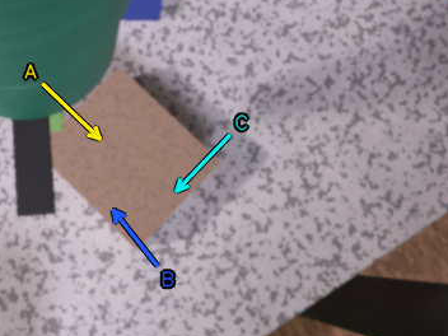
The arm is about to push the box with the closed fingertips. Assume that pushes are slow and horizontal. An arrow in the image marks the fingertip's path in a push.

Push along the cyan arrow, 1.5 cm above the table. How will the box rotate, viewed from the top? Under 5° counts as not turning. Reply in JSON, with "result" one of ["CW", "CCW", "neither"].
{"result": "CW"}
